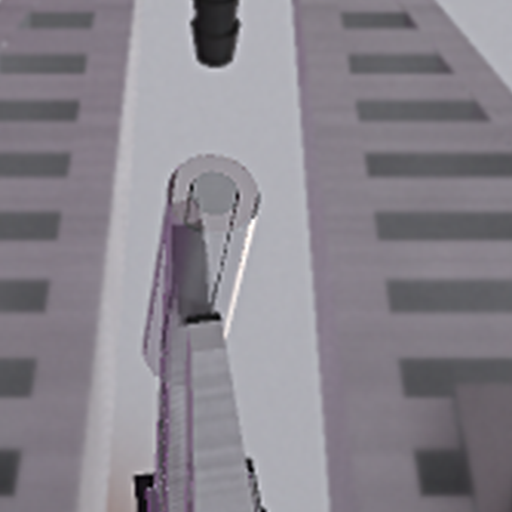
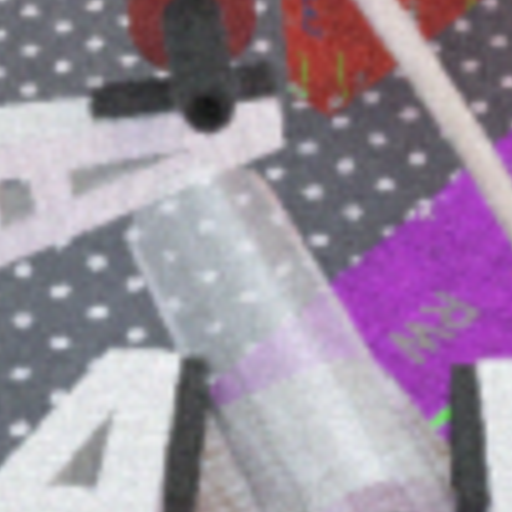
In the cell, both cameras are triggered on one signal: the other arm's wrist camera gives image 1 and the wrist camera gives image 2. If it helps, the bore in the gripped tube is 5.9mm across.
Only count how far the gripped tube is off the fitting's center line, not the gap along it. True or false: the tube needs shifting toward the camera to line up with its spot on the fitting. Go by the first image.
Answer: False

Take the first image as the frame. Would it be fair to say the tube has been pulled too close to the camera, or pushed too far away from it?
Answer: pulled

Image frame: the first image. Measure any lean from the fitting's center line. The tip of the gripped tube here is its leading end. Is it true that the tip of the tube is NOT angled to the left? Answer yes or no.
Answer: yes

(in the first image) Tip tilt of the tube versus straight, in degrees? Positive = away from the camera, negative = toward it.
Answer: -11°

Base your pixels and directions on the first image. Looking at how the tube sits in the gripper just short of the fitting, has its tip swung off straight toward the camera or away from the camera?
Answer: Its tip has swung 11° toward the camera.

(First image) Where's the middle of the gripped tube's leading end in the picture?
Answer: x=214, y=192

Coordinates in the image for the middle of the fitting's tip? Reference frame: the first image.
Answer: x=214, y=55

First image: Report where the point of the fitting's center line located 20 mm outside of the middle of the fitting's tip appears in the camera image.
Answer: x=212, y=185

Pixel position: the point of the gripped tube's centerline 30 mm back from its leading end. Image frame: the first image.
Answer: x=187, y=319

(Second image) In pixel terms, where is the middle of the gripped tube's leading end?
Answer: x=203, y=225

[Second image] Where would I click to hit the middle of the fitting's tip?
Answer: x=208, y=110

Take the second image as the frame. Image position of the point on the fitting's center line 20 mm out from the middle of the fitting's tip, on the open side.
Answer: x=229, y=227

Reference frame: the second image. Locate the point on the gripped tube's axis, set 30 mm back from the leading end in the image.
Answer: x=338, y=474

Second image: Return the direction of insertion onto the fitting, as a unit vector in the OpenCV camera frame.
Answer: [-0.09, -0.50, 0.86]

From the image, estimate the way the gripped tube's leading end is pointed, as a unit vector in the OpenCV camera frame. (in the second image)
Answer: [-0.30, -0.55, 0.78]

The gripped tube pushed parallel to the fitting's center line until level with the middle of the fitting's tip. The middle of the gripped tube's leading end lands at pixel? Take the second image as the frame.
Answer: x=185, y=112

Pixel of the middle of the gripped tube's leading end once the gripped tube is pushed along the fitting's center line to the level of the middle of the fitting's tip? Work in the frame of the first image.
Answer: x=216, y=66

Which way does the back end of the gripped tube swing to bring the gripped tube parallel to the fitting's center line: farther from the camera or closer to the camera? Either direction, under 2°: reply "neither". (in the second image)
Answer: closer
